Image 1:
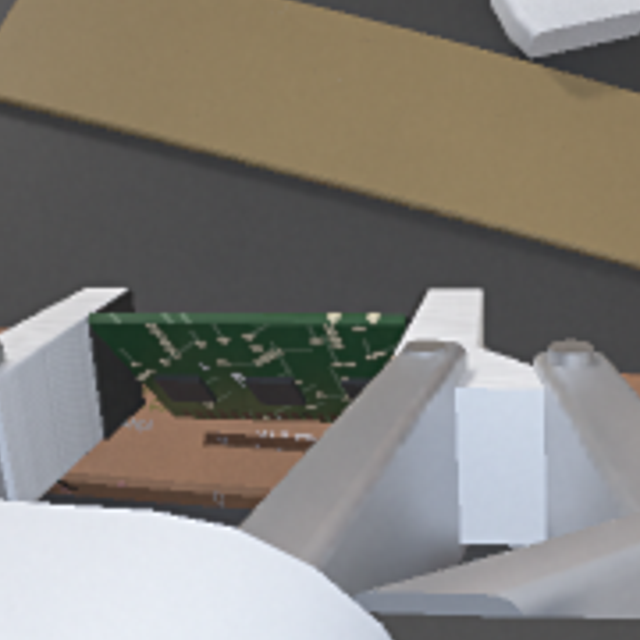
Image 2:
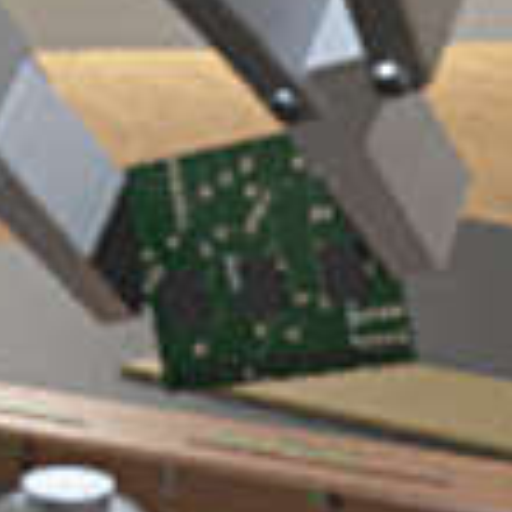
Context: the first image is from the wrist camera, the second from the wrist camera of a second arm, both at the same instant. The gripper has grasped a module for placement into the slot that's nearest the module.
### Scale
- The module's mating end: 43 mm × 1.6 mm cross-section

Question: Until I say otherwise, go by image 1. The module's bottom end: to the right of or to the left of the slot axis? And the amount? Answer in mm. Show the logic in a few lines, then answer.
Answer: Bottom at (303, 417), slot at (334, 447)
Gap along the axis ≈ 11.4 mm
Pushed straight in, it lands at (304, 440)
Its miss has a component of 30.9 px to the left
Scale that way ≈ 6.01 px/mm
Offset = 30.9 / 6.01 = 5.1 mm
So: 5.1 mm left
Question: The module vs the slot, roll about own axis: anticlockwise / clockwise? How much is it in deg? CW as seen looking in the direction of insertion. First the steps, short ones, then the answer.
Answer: Across its bottom, its midline runs from (177, 413) to (438, 420)
Matched to the slot, that would run from (177, 418) to (438, 414)
So it's rolled about 2° clockwise
So: 2 deg clockwise
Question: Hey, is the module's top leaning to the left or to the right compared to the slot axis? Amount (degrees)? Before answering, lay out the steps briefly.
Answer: Bottom at (303, 417)
30 mm back along its center line: (250, 336)
If it were straight, that would be at (303, 338)
The difference has a component of 53.5 px to the left
At about 7.59 px/mm, that's 53.5 / 7.59 = 7.0 mm
Its top leans asin(7.0 / 30) = 13° that way, so its bottom points to the right
So: 13 deg left
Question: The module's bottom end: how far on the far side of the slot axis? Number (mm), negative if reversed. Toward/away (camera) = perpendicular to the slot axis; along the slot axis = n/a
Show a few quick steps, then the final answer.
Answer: Image 1: bottom at (303, 417), slot at (334, 447)
Image 2: bottom at (286, 380), slot at (312, 462)
Let g be the gap along the axis, d the offset away from image 1's camera, and s the offset to the right in image 1
s ≈ -5.1 mm
In image 1 it looks 4.3 mm out along the axis: 0.32 g + 0.95 d + 0.04 s = 4.3
In image 2 it looks 11.8 mm out along the axis: 0.97 g + 0.21 d - 0.11 s = 11.8
Solving: g = 11.4 mm, d = 0.9 mm
So: 0.9
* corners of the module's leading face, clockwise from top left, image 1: (178, 409), (438, 415), (437, 425), (177, 418)
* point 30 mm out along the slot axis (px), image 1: (339, 379)
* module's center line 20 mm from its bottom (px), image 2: (261, 245)
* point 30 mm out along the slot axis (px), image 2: (318, 257)
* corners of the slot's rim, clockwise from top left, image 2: (180, 442), (189, 439), (455, 483), (447, 486)
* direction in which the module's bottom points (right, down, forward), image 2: [0.19, 0.98, 0.07]
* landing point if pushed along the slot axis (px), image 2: (284, 455)
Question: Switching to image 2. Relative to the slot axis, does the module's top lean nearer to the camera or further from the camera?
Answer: further
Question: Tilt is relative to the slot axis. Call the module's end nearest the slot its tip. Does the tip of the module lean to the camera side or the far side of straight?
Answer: It leans to the camera side, by 7°.
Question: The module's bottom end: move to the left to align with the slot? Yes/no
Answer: no
